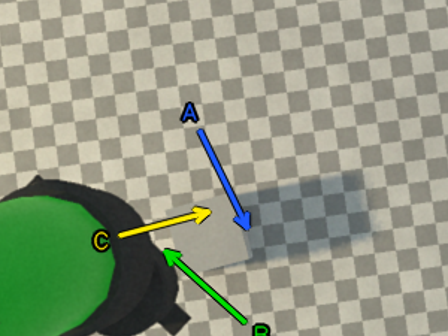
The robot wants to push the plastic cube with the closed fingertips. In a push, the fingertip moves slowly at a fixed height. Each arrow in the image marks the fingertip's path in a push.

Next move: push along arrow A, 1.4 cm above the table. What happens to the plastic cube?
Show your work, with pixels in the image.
The push goes from (200, 131) to (247, 227).
In the image, it goes mostly down.
The center of mass is at (210, 234).
The push's line passes right of the center of mass.
Pushing down, right of the center of mass, turns it clockwise.
Answer: It slides, and turns clockwise by about 45° (seen from above).
